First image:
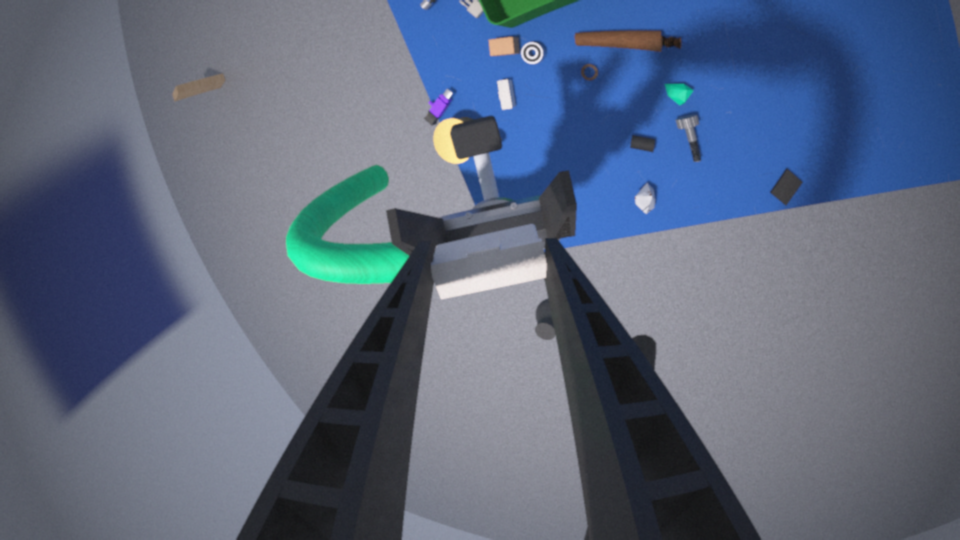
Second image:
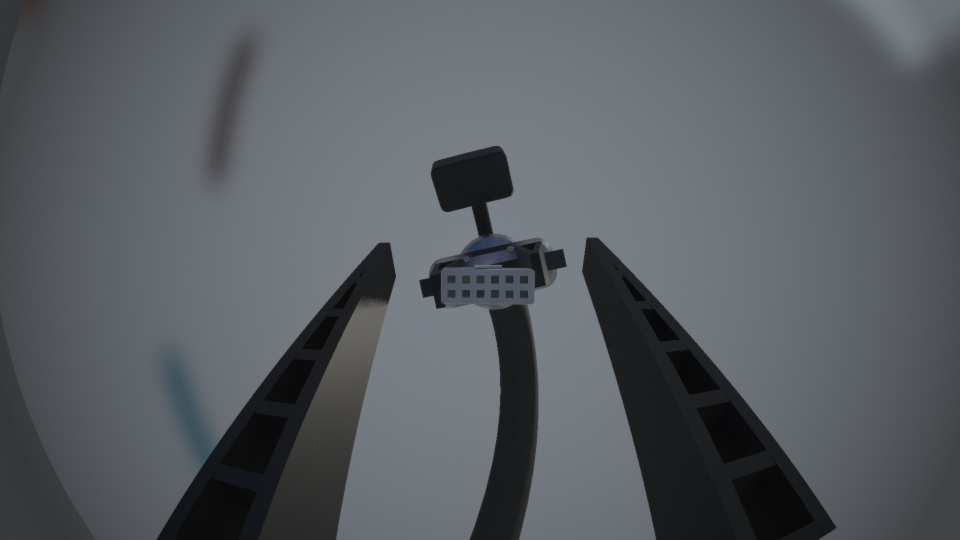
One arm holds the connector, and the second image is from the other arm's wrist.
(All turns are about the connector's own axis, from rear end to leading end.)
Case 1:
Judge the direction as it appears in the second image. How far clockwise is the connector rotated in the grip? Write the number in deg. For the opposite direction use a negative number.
13
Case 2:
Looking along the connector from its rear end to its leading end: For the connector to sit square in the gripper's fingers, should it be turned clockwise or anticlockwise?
clockwise
